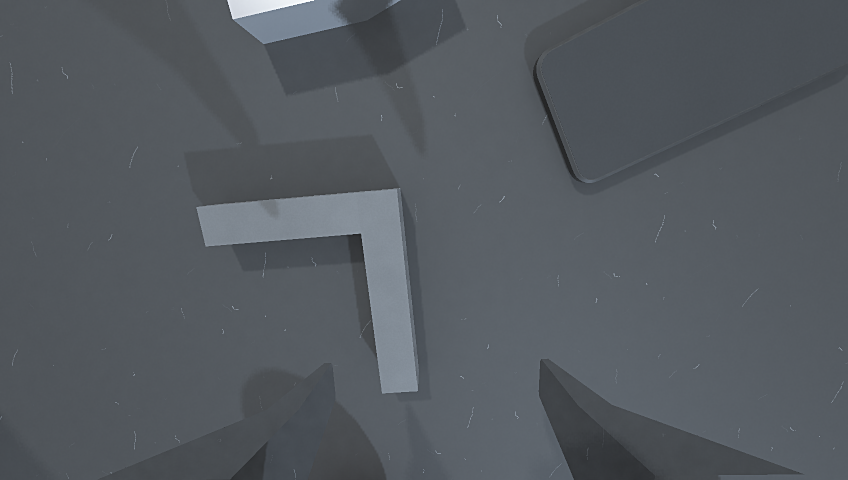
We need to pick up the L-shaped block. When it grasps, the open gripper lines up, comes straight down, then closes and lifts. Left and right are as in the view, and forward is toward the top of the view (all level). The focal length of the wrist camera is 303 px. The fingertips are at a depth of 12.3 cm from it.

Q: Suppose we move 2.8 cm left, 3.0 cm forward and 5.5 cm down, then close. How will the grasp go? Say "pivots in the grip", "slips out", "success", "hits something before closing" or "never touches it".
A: success

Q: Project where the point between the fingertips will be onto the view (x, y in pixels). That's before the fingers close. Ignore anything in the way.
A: (384, 268)

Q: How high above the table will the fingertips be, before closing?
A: 0.8 cm

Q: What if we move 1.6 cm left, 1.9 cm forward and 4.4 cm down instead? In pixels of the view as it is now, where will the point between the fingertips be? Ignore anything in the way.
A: (404, 292)

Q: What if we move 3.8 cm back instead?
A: (435, 457)
